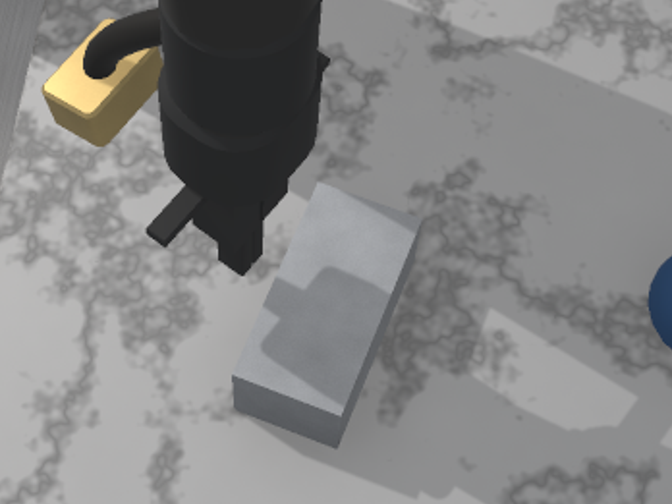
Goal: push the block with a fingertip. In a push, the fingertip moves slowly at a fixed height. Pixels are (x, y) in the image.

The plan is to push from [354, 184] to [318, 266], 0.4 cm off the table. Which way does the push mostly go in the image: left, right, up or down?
down

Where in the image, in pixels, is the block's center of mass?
[327, 314]

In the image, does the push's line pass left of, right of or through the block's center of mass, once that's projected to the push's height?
Left of it

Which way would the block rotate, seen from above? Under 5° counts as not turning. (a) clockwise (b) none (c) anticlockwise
c
